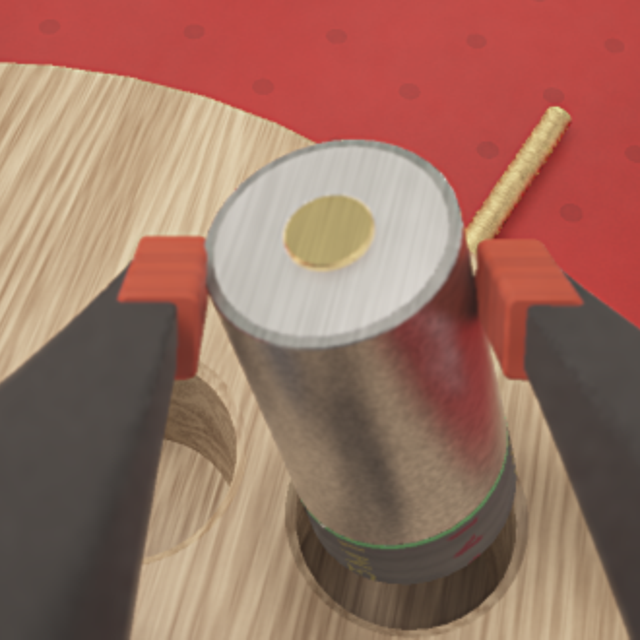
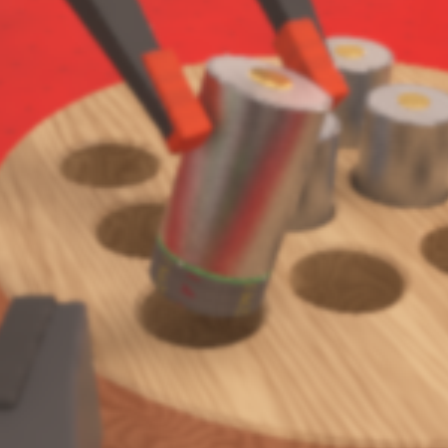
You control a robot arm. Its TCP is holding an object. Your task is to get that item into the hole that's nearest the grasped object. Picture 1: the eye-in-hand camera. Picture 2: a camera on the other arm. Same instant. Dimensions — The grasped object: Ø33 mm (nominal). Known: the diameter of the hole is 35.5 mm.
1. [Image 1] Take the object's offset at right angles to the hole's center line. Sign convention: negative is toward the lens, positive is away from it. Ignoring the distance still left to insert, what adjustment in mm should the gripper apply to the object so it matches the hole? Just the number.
-1.1
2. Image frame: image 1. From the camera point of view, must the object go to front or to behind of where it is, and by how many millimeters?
To front, 1.1 mm
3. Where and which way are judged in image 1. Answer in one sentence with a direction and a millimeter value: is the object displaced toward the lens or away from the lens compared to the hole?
It is displaced 1.1 mm away from the lens.
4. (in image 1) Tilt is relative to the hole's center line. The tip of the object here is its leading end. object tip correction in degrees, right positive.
-15
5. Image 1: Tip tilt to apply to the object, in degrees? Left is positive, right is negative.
+15°
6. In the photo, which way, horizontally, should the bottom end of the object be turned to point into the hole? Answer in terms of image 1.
Left
